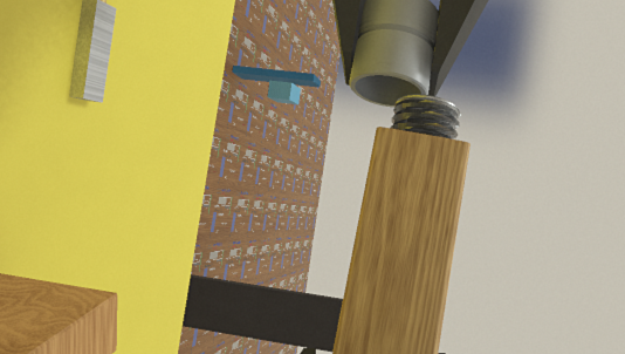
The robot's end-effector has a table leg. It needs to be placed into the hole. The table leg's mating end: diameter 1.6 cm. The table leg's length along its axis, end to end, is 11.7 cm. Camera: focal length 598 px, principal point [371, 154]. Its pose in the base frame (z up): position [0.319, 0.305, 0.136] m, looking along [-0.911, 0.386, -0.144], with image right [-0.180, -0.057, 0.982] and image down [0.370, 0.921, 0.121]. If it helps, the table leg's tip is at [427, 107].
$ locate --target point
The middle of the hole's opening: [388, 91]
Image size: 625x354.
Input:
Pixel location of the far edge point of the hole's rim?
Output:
[387, 104]
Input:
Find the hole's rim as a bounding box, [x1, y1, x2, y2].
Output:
[355, 75, 421, 105]
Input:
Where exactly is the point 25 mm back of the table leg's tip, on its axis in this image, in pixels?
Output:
[409, 210]
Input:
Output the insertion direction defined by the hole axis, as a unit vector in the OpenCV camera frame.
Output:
[0.16, -0.93, 0.32]
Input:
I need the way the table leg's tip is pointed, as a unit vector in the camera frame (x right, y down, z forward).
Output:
[0.19, -0.94, 0.28]
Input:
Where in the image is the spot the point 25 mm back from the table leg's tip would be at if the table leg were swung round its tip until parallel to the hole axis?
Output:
[413, 209]
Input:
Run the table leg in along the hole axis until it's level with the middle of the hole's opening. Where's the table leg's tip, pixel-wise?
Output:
[430, 90]
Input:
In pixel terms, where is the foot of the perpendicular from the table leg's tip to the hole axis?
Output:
[385, 107]
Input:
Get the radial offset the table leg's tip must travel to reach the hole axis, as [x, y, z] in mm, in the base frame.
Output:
[-2.3, 2.1, -10.4]
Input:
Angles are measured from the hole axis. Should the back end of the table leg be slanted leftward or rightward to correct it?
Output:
It should be slanted rightward.
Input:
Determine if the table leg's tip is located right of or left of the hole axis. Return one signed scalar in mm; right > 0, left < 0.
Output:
10.0
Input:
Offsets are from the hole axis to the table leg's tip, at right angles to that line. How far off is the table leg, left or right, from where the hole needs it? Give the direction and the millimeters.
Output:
10.0 mm right
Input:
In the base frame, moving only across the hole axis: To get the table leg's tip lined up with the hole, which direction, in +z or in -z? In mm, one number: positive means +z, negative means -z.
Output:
-10.4
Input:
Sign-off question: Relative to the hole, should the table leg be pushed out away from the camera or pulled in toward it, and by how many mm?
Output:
Out away from the camera, 4.1 mm
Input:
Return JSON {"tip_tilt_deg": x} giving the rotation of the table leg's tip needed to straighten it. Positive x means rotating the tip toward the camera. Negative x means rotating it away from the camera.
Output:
{"tip_tilt_deg": -2}
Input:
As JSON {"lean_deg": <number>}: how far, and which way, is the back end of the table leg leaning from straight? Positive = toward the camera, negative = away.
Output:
{"lean_deg": -2}
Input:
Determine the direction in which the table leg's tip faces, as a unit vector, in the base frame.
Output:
[-0.64, -0.77, 0.03]
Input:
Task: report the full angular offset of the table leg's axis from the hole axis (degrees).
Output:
3
